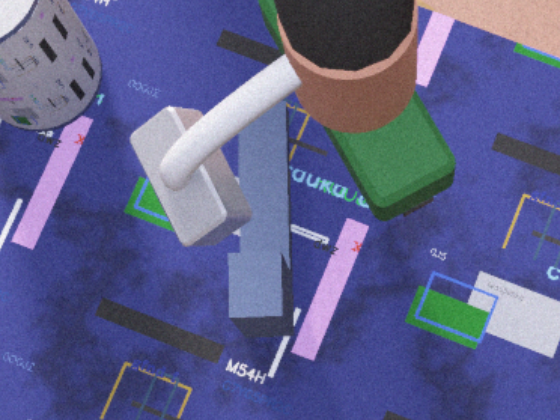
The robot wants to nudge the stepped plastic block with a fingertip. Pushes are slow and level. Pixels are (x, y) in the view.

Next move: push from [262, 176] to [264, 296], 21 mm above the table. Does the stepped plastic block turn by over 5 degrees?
No
